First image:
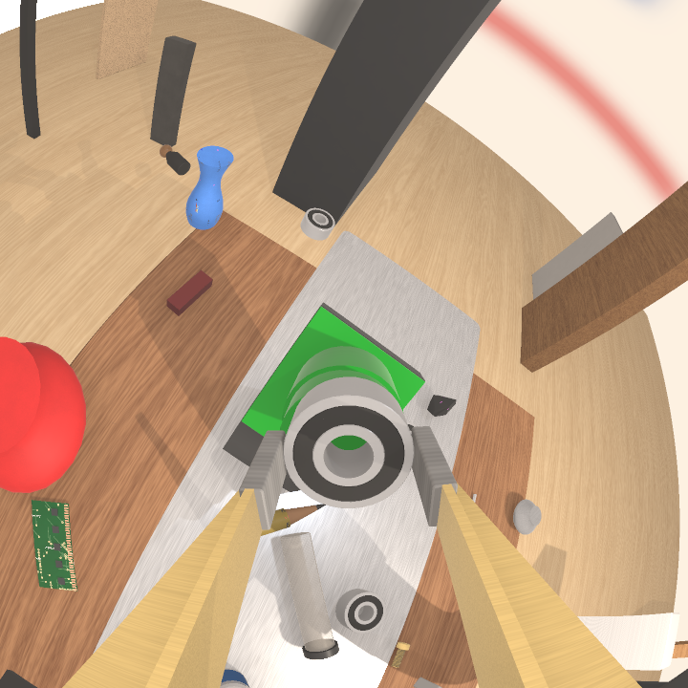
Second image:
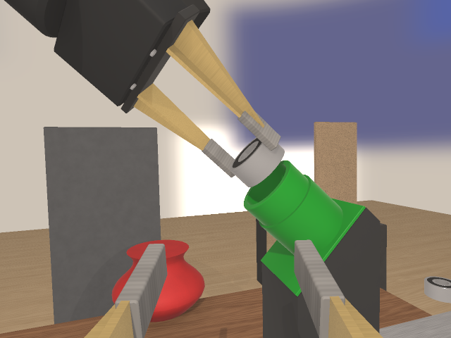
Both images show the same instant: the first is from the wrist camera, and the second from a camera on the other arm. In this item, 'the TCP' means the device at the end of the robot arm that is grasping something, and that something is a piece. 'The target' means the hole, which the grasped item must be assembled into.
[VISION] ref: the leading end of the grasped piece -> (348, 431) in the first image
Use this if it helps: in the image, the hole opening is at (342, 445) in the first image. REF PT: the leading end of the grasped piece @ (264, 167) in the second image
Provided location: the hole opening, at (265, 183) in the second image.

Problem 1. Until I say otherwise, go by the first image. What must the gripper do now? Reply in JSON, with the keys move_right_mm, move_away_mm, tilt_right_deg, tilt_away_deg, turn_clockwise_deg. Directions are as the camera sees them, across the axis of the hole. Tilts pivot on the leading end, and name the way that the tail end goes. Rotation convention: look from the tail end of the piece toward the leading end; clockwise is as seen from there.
{"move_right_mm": -2.3, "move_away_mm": 10.1, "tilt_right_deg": 0, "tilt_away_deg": 1, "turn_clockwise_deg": 0}
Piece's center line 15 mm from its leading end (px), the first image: (348, 451)
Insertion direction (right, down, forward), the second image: [0.73, 0.66, 0.21]
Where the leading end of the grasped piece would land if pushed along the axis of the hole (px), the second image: (271, 174)
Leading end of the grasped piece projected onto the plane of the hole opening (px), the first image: (348, 422)
